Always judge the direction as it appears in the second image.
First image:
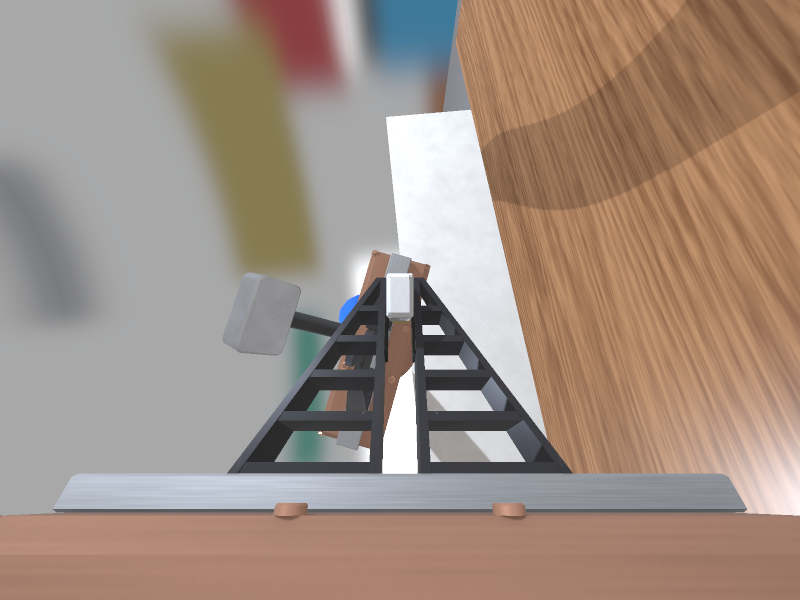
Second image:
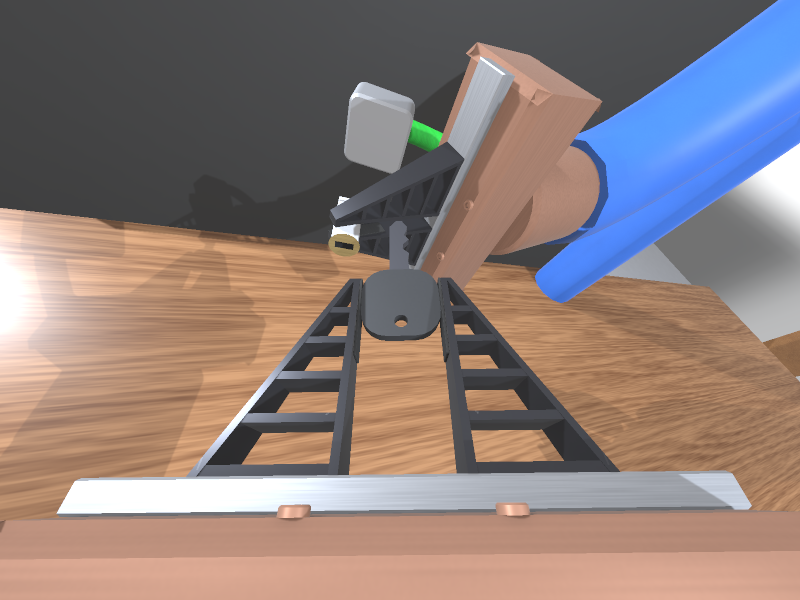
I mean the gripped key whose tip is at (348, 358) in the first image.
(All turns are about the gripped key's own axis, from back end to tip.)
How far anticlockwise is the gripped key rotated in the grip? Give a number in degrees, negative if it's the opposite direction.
0
